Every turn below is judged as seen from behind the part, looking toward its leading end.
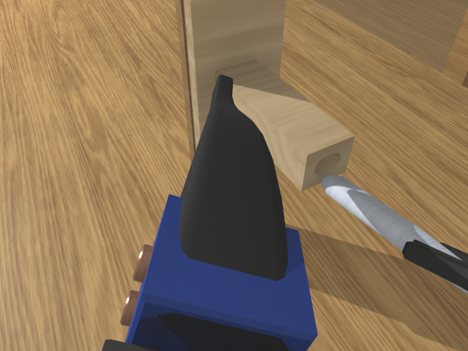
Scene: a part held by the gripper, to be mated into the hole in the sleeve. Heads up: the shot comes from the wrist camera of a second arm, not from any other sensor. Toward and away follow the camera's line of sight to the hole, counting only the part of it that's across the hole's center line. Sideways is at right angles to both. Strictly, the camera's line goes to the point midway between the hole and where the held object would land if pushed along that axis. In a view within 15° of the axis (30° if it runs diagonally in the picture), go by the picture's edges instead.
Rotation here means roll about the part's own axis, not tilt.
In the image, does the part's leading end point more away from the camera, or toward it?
Away

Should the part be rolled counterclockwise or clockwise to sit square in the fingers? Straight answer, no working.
Clockwise

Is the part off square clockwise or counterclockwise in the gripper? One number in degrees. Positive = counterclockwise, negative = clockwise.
16.0
